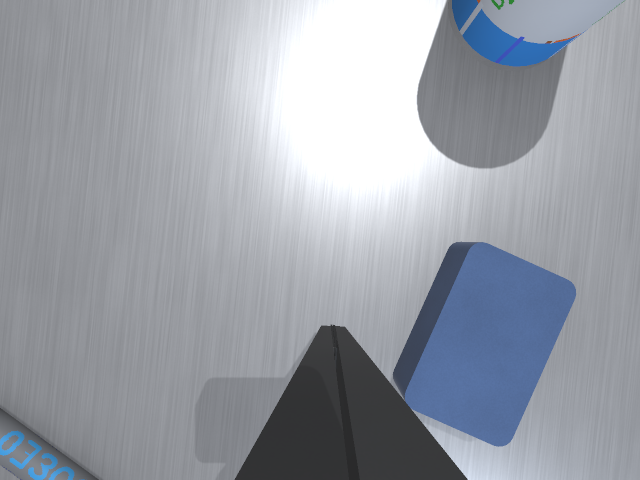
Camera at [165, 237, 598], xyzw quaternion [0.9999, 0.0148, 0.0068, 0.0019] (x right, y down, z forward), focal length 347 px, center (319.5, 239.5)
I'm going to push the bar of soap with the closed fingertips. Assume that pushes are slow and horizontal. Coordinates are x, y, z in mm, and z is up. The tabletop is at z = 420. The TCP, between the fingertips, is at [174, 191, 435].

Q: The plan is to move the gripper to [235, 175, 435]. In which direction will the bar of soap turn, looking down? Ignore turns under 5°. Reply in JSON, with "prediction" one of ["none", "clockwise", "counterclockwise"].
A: {"prediction": "counterclockwise"}

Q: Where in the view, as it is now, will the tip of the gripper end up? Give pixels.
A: [457, 373]

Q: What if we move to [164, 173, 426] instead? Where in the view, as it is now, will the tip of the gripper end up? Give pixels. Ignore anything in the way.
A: [309, 367]

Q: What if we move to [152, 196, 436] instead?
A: [283, 325]

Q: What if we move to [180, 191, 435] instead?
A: [344, 336]
